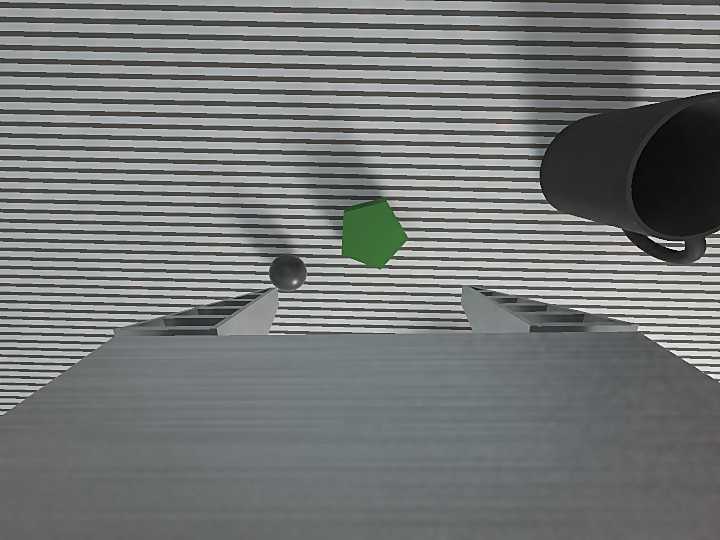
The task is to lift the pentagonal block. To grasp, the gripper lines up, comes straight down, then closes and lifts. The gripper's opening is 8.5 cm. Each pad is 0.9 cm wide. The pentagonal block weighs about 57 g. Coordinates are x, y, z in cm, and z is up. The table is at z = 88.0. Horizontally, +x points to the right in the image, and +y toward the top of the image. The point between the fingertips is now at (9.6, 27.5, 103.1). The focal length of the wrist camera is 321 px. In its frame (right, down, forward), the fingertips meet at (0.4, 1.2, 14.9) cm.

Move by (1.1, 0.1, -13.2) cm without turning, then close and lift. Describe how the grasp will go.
It's held firmly, and lifts cleanly.

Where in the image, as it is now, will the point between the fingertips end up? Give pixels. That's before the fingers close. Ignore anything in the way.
(379, 232)

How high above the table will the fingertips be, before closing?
1.9 cm

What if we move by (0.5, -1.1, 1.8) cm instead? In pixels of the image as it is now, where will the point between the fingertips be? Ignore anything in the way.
(380, 336)

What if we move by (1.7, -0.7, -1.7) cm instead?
(402, 295)

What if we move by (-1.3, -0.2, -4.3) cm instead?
(346, 270)

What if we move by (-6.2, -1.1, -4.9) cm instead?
(267, 279)
